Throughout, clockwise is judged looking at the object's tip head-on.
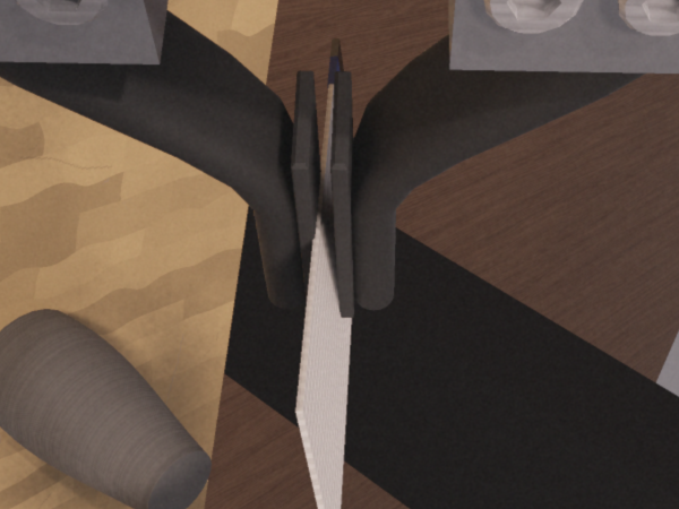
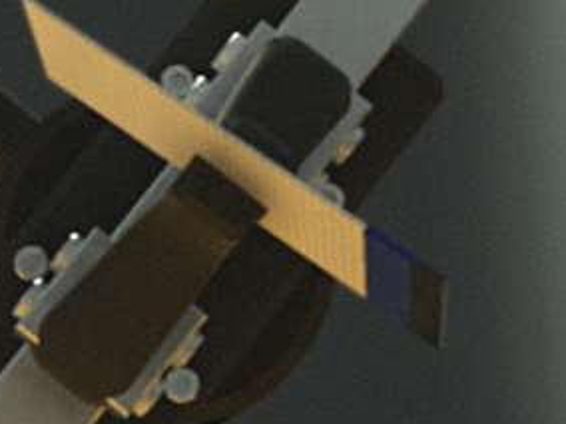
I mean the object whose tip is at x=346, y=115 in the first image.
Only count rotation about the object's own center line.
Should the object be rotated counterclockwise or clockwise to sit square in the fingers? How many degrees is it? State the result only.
counterclockwise, 6°
